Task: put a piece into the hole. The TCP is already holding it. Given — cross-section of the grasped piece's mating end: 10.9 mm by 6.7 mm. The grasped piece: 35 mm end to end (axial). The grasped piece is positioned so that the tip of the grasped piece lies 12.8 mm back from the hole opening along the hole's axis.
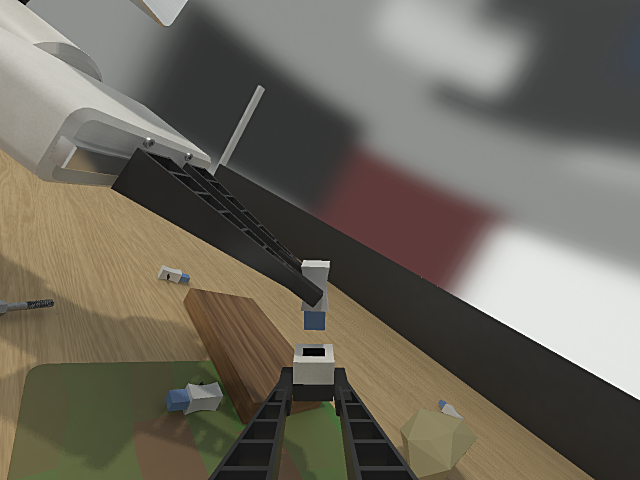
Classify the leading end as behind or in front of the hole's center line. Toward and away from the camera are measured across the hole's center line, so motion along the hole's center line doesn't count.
Behind
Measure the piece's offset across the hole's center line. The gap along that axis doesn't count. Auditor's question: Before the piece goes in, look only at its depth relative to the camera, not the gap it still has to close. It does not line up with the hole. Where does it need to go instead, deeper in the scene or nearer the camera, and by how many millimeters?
Nearer the camera, 3 mm
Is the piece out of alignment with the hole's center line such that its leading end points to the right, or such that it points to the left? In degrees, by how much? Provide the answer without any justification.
0°
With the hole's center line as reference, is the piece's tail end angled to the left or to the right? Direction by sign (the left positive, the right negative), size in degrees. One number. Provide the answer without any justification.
0
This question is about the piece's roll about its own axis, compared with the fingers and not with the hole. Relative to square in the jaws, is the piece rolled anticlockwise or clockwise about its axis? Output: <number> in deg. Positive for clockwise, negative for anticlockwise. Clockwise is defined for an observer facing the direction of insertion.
0
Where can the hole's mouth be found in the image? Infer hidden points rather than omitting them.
x=313, y=352
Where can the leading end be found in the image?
x=314, y=327
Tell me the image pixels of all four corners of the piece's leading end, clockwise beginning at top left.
x=305, y=324, x=324, y=324, x=324, y=330, x=304, y=329
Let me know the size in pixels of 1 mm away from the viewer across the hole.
1.1
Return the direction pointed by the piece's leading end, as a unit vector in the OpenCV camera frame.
[-0.02, 0.99, 0.16]
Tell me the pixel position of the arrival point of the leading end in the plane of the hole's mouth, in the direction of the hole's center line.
x=314, y=349
